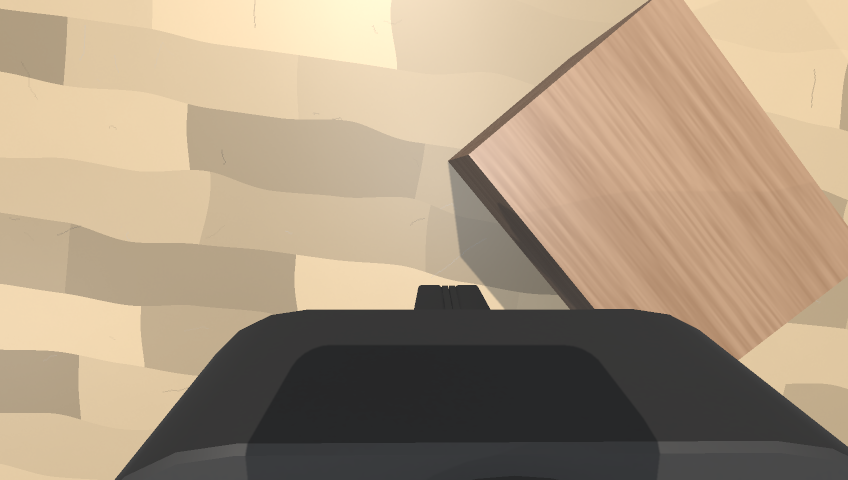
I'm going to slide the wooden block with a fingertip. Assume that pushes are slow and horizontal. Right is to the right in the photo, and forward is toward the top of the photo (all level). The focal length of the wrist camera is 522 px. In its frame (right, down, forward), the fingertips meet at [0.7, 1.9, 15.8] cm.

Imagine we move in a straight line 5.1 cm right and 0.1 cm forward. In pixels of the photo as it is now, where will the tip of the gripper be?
[615, 297]

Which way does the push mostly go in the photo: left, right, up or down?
right

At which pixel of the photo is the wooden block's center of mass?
[611, 198]

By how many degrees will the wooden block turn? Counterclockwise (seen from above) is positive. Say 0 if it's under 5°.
27

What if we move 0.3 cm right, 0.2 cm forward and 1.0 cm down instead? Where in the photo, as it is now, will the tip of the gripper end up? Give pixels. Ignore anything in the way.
[455, 289]

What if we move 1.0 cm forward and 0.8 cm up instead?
[449, 275]

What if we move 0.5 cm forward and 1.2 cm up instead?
[450, 296]

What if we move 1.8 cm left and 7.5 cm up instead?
[367, 421]

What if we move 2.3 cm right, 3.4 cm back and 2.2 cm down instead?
[509, 379]

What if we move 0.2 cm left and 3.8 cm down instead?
[436, 277]

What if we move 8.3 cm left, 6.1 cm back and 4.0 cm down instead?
[229, 430]

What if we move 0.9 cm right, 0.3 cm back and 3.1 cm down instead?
[467, 290]
